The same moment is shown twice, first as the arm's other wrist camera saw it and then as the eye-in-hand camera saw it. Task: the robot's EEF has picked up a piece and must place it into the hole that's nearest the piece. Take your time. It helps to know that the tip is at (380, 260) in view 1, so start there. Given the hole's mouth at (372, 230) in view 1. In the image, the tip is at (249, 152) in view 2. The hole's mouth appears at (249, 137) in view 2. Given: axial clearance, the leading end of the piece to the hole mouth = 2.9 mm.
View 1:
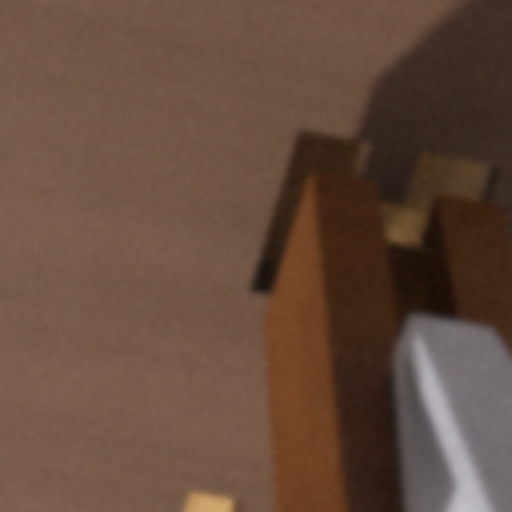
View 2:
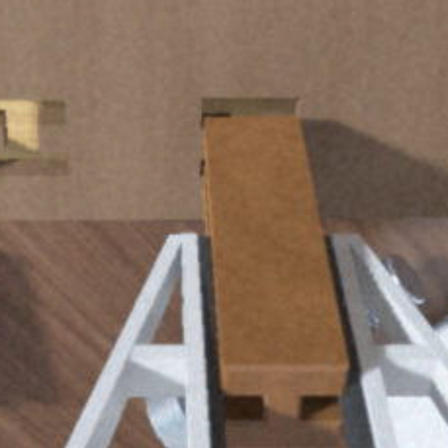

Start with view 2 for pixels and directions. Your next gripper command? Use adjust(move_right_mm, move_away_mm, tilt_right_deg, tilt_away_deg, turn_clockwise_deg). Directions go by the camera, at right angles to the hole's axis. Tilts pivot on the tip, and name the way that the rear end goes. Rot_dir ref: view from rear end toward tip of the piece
adjust(0.3, -0.3, 0, 0, 0)
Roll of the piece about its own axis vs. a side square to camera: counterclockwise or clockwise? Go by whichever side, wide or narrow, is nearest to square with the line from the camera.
clockwise
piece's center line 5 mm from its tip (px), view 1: (386, 306)
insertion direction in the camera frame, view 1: [0.02, -0.53, 0.85]
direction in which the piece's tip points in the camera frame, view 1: [0.02, -0.53, 0.85]
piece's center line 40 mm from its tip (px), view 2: (277, 372)
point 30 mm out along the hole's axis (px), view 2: (269, 286)
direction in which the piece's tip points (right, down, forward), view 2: [0.02, -0.52, 0.85]
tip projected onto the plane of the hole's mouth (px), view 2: (247, 139)
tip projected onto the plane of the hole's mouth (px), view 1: (376, 234)
